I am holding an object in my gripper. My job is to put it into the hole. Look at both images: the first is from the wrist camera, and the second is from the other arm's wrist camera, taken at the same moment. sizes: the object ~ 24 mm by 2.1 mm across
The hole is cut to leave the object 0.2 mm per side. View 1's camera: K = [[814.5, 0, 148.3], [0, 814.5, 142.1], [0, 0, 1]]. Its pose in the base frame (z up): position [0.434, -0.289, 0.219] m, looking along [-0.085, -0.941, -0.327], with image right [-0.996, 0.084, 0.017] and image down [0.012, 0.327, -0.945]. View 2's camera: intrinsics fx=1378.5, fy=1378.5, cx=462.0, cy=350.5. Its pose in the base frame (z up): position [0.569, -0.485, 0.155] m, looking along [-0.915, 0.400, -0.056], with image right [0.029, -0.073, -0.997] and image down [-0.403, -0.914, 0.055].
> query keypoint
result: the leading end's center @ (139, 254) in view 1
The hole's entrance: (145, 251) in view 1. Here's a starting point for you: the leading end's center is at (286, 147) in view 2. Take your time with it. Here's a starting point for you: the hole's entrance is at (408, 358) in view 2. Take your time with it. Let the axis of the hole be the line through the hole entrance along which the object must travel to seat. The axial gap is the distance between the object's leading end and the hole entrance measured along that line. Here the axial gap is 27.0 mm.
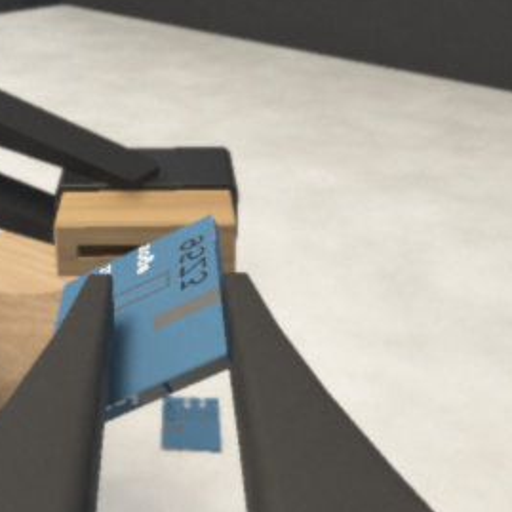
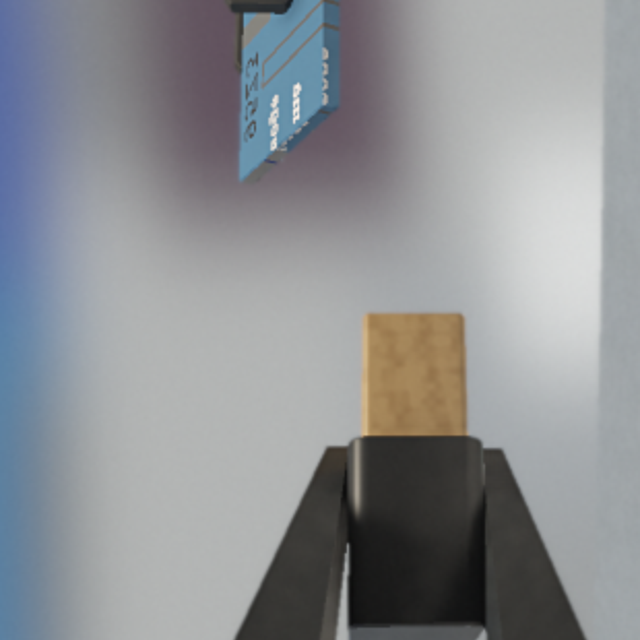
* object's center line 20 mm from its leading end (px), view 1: (134, 337)
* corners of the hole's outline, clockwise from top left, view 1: (77, 245), (213, 244), (213, 256), (78, 257)
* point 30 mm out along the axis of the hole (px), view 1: (141, 352)
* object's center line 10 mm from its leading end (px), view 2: (287, 74)
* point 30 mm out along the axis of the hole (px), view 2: (406, 126)
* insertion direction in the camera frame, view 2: [0.02, 0.95, -0.31]
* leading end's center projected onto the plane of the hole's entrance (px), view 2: (282, 358)
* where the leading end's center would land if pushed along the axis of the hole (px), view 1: (143, 177)

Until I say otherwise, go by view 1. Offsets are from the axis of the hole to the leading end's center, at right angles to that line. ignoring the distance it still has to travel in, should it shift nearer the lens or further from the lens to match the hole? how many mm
further from the lens, 15 mm

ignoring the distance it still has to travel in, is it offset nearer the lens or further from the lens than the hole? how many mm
nearer the lens, 15 mm

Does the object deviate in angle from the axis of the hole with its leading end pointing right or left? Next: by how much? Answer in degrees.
0 deg

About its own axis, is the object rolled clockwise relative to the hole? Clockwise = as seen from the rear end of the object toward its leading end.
no

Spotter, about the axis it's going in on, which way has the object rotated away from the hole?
Counterclockwise

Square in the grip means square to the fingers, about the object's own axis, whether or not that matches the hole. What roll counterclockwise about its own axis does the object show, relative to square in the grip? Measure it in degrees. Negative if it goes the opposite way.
28

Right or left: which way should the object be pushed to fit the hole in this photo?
It should be pushed to the right.

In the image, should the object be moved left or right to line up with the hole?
Right
